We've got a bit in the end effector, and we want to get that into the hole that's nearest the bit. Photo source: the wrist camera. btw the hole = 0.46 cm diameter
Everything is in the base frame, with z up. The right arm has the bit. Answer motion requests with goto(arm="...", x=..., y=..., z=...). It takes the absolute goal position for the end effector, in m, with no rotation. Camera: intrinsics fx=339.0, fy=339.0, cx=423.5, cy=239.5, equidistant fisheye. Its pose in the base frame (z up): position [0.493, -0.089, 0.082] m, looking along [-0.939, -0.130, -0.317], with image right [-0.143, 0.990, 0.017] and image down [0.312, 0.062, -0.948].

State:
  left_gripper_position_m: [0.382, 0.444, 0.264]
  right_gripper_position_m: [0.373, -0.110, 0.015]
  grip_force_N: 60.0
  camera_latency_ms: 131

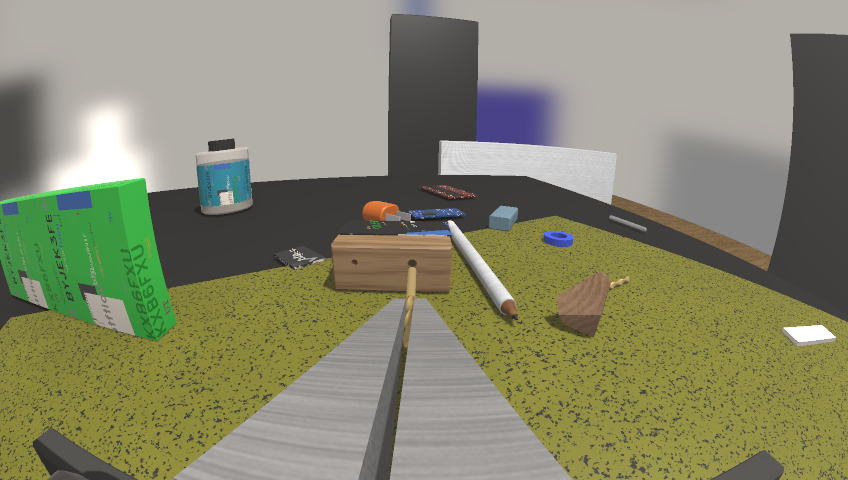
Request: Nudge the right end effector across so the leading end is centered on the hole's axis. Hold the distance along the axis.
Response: goto(arm="right", x=0.373, y=-0.110, z=0.015)
